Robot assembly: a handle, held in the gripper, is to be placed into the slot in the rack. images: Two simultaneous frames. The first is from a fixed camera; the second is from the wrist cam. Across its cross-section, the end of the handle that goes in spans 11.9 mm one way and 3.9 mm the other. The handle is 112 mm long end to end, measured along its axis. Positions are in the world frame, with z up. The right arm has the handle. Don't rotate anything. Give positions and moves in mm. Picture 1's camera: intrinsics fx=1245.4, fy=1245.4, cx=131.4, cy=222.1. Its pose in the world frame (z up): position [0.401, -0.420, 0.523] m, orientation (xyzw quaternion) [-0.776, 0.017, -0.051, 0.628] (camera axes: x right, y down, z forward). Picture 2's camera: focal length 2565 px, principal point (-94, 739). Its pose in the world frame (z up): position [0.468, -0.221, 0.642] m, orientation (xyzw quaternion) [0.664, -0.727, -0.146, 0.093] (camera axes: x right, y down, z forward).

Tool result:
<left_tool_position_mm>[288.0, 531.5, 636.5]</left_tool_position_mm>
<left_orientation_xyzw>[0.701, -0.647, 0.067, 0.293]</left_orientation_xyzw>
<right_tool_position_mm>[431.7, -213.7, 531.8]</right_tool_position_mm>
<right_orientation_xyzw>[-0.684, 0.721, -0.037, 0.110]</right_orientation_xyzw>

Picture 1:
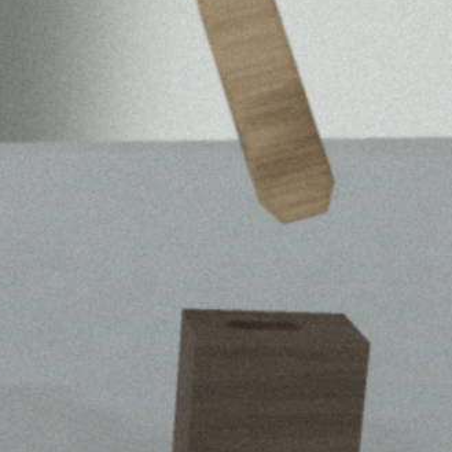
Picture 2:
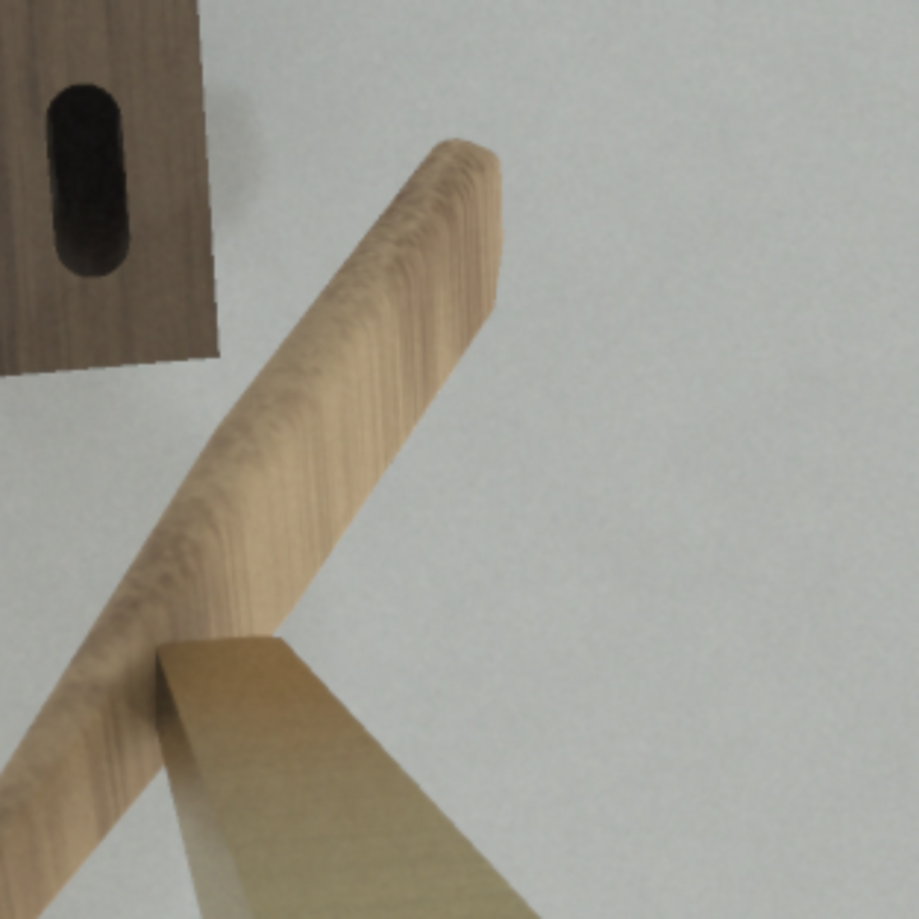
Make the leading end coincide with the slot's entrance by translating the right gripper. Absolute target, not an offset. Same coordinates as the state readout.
[432.0, -190.7, 508.3]
